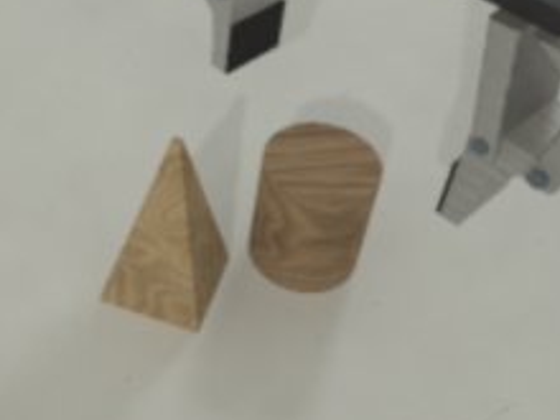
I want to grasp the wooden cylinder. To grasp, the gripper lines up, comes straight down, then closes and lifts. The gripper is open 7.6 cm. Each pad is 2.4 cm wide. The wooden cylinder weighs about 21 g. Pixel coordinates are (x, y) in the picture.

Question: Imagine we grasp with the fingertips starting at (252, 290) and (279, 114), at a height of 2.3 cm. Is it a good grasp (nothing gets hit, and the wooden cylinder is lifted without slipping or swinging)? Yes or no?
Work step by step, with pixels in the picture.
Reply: Way in: clear.
The fingers overlap it by 1.6 cm from their tips.
Width at the pads: 3.3 cm
Once gripped, the pads press on it about 5° from head-on.
Weight: about 21 g
Center of mass: (311, 208), 1.1 cm horizontally from the middle of where it's gripped
The pads can hold that.
Answer: Yes
